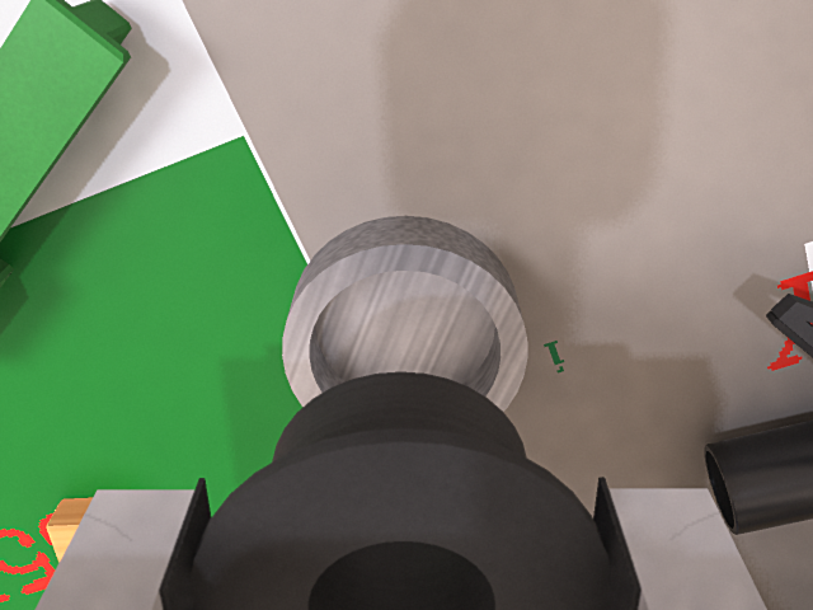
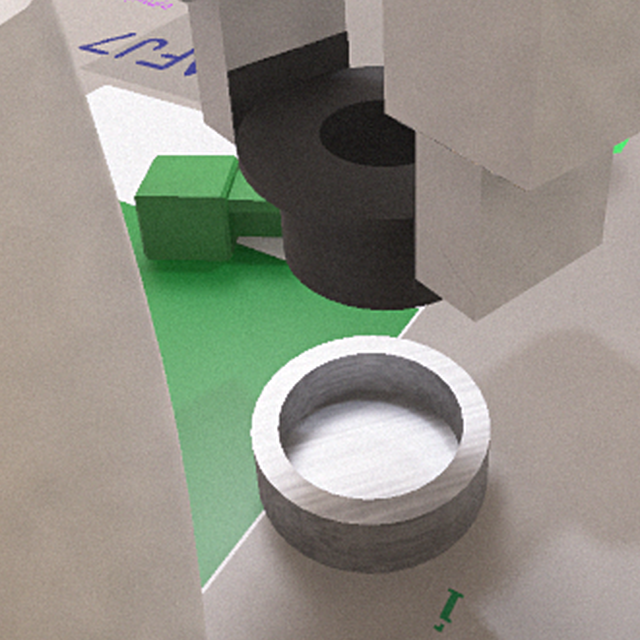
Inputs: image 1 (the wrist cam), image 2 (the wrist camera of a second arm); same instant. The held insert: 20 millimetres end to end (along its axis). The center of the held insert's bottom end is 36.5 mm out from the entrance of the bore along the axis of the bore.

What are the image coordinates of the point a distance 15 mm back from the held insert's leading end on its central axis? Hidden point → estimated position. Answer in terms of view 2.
(384, 161)

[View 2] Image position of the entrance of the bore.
(370, 419)

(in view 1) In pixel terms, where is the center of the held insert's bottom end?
(399, 479)

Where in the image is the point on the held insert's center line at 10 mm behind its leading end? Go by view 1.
(400, 537)

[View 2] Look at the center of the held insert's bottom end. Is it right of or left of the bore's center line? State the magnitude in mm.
3 mm right

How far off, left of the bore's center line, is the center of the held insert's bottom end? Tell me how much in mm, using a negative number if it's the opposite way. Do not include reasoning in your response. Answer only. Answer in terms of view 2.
-3

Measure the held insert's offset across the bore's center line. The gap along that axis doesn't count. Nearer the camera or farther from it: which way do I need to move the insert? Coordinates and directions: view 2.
Nearer the camera.

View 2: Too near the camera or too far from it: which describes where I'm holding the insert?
Too far from it.

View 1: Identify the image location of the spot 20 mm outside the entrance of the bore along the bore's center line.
(403, 428)

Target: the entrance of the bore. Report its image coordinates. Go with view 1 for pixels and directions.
(404, 356)

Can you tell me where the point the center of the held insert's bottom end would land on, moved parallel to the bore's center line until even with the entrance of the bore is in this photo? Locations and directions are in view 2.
(388, 405)

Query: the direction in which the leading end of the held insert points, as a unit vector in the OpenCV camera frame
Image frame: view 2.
[0.02, 0.87, 0.49]

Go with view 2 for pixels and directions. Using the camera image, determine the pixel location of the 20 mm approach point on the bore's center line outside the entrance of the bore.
(367, 333)

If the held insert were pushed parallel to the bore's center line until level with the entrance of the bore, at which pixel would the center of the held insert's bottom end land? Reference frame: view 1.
(402, 333)

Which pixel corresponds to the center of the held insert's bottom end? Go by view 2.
(385, 240)

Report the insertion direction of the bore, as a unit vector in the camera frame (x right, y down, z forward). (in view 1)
[0.01, -0.46, 0.89]
